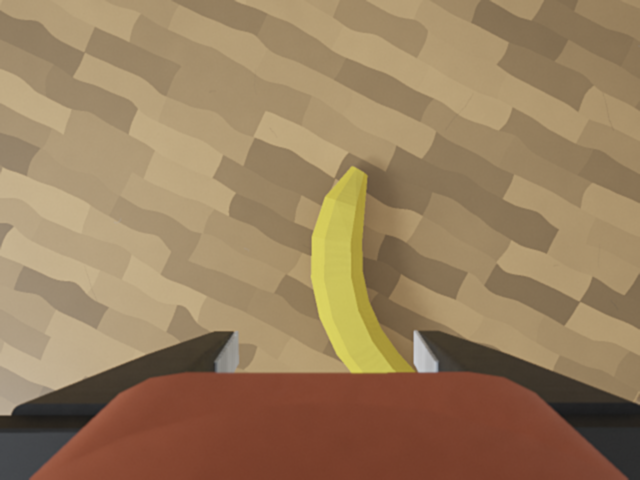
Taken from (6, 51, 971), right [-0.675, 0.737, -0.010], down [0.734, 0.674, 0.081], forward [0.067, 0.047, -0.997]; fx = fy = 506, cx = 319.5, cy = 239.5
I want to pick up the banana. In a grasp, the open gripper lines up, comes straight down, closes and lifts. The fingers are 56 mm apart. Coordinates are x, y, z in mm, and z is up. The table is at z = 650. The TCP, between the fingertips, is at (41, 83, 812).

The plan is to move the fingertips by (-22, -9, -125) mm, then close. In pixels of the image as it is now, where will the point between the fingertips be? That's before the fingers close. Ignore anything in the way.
(340, 242)

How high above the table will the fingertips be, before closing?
38 mm

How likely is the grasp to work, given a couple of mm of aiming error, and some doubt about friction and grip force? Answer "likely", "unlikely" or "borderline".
unlikely

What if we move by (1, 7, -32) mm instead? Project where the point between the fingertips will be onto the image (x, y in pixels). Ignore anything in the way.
(337, 337)

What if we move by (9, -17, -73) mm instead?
(285, 291)

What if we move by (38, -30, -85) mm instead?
(226, 311)

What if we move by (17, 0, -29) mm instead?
(295, 357)

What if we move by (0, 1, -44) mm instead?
(328, 317)

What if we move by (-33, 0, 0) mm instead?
(396, 272)

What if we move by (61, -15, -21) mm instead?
(183, 423)

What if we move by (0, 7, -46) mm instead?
(338, 324)
